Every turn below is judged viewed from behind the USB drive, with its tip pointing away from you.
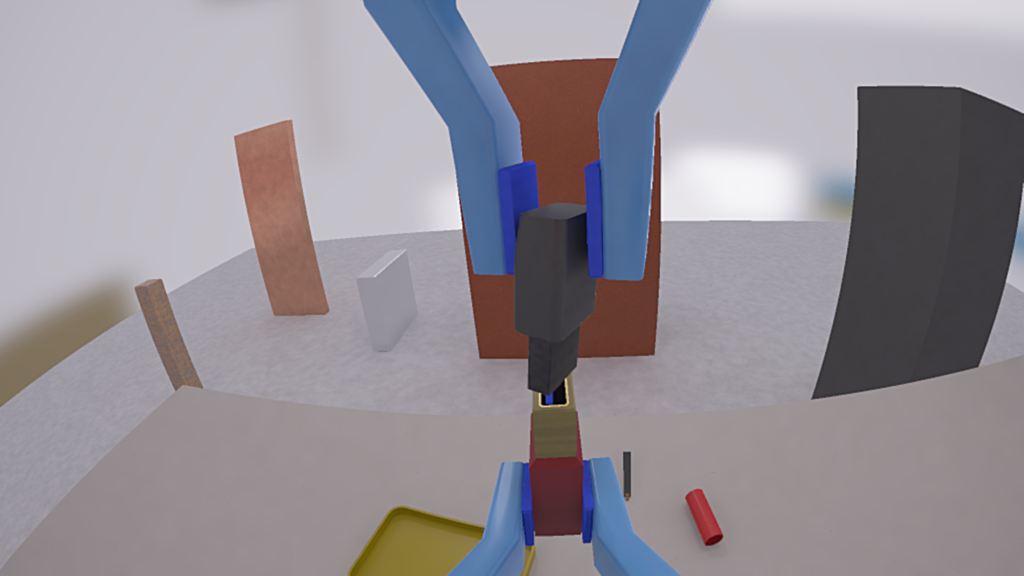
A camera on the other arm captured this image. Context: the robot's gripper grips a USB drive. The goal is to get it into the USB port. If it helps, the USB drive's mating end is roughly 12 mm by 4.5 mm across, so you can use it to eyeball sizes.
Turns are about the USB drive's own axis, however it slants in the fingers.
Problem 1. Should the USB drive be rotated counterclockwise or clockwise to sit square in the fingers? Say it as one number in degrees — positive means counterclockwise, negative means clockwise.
13

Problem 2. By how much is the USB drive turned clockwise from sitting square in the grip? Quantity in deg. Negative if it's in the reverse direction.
13
